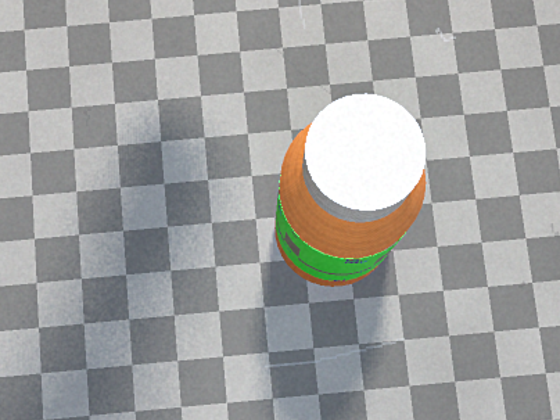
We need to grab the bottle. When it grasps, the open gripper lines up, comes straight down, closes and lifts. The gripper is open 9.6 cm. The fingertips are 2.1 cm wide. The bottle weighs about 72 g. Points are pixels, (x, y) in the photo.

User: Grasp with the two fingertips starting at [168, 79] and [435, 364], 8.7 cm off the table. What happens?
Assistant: A finger catches its edge, and pushes it aside.
